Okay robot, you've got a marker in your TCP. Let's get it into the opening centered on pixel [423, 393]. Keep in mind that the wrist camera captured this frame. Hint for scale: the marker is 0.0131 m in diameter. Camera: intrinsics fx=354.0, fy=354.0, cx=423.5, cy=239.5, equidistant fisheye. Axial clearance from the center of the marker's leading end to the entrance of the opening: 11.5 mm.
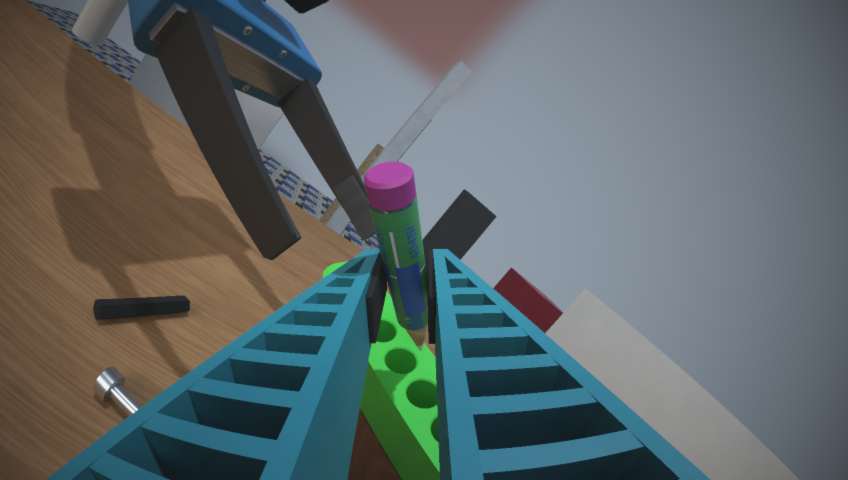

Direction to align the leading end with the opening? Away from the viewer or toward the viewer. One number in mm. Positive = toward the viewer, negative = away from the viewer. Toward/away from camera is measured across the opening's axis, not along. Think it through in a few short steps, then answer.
Leading end at (420, 349), opening at (423, 393)
Gap along the axis ≈ 11.5 mm
Pushed straight in, it lands at (415, 365)
Its miss has a component of 24.0 px away from the viewer
Scale that way ≈ 1.81 px/mm
Offset = 24.0 / 1.81 = 13.3 mm
Final answer: 13.3
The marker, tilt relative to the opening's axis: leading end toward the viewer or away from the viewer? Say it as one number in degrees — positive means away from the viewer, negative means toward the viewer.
13
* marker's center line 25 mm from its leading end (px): (414, 315)
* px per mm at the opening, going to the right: 2.4
